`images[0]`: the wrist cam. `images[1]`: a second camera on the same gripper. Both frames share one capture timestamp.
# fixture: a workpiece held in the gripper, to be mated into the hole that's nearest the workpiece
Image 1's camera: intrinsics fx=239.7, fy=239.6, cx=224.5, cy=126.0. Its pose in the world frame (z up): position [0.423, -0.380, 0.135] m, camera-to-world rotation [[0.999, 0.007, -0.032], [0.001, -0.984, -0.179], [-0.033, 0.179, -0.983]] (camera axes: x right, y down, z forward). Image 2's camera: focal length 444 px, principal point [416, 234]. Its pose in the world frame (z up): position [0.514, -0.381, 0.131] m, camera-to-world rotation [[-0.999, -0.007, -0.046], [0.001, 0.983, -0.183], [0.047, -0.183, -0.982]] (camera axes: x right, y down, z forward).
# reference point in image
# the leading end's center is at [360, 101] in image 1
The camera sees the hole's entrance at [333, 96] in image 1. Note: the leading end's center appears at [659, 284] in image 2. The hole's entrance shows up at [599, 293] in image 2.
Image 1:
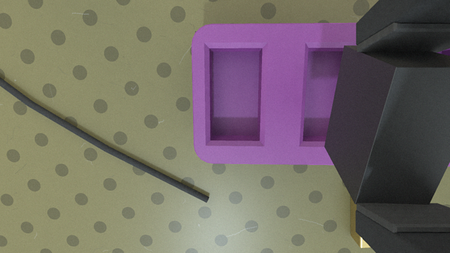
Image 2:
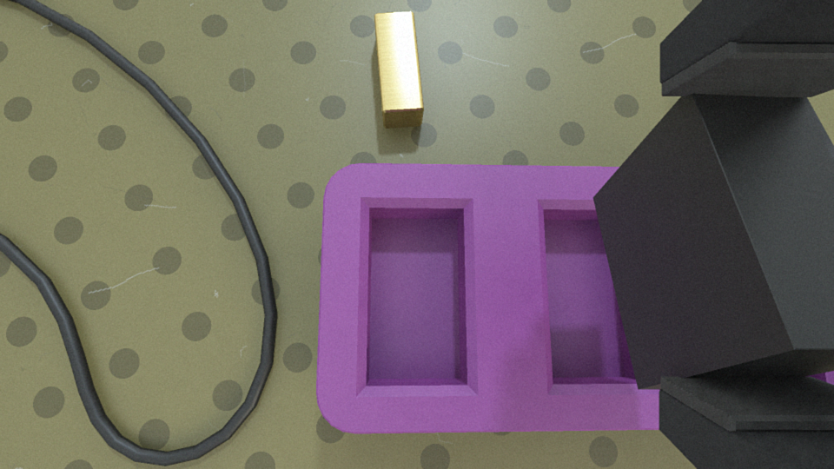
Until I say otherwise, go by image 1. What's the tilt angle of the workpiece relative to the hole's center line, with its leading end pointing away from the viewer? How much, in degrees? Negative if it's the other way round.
1

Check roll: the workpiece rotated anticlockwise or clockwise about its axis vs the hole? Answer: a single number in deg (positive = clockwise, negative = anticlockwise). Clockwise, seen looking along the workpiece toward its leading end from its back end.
0

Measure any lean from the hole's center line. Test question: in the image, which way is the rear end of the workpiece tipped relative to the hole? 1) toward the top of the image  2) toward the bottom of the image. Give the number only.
2

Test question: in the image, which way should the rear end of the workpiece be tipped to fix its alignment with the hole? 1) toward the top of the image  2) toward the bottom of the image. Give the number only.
1
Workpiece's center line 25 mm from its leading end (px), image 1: [403, 137]
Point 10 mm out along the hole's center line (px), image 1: [344, 98]
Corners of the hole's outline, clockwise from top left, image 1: [309, 47], [365, 47], [355, 142], [304, 142]
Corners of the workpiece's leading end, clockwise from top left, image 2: [592, 197], [677, 201], [739, 388], [637, 389]
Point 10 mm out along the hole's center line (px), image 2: [620, 290]
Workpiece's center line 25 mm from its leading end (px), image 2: [772, 218]
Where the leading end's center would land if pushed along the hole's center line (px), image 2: [601, 292]
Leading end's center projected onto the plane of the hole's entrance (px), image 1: [332, 97]
